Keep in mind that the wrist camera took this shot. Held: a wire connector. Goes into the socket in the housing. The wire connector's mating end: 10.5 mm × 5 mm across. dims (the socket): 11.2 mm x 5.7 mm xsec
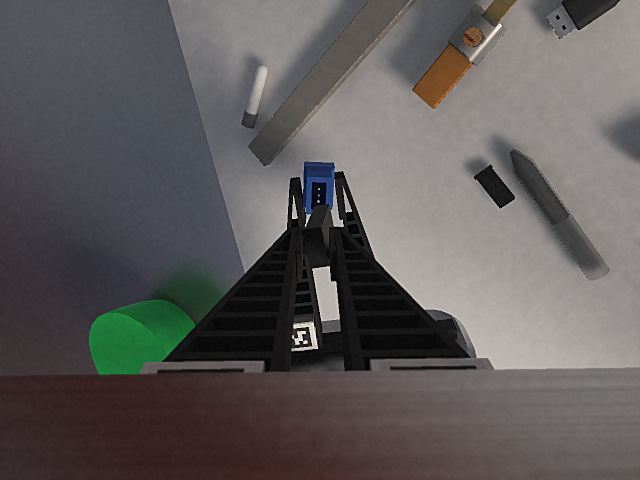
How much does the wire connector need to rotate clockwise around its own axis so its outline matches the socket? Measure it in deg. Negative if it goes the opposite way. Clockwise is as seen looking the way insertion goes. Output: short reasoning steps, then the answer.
Across its tip, its midline runs from [317, 220] to [332, 218]
Matched to the socket, that would run from [317, 218] to [332, 220]
So it's rolled about 14° anticlockwise
Final answer: 14
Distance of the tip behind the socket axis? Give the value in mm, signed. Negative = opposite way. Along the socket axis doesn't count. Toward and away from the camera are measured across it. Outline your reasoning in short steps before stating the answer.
Tip at [325, 219], socket at [318, 196]
Gap along the axis ≈ 27.4 mm
Pushed straight in, it lands at [323, 197]
Its miss has a component of 1.4 px away from the viewer
Scale that way ≈ 2.48 px/mm
Offset = 1.4 / 2.48 = 0.6 mm
Final answer: 0.6
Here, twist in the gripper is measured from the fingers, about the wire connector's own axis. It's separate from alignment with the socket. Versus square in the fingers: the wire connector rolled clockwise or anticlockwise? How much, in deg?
anticlockwise, 11 degrees
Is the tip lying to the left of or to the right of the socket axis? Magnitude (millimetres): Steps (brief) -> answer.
Tip at [325, 219], socket at [318, 196]
Gap along the axis ≈ 27.4 mm
Pushed straight in, it lands at [323, 197]
Its miss has a component of 4.7 px to the right
Scale that way ≈ 2.57 px/mm
Offset = 4.7 / 2.57 = 1.8 mm
Final answer: right, 1.8 mm
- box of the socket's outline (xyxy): [311, 182, 326, 210]
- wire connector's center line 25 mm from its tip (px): [316, 247]
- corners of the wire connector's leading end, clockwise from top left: [314, 205], [329, 203], [335, 233], [320, 235]
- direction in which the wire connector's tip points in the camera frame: [0.11, -0.36, 0.93]
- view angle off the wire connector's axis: 19 degrees
